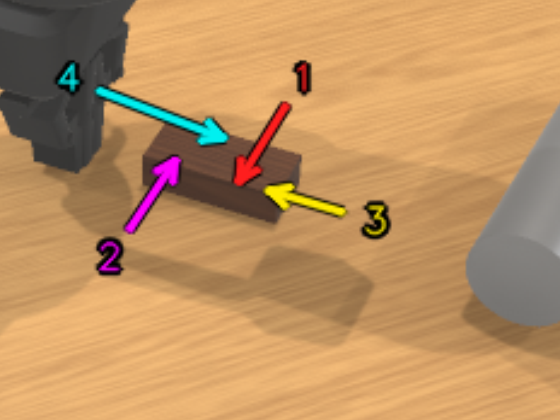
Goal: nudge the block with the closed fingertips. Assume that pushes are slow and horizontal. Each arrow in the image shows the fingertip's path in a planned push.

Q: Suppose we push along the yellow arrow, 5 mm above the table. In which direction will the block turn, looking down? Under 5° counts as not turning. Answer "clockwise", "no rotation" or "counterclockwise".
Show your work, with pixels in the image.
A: The push goes from (341, 212) to (269, 190).
In the image, it goes mostly left.
The center of mass is at (221, 169). Projected to the push's height, it's at (221, 174).
The push's line passes through the center of mass.
Pushing left, through the center of mass, slides it with almost no turn.
Answer: no rotation
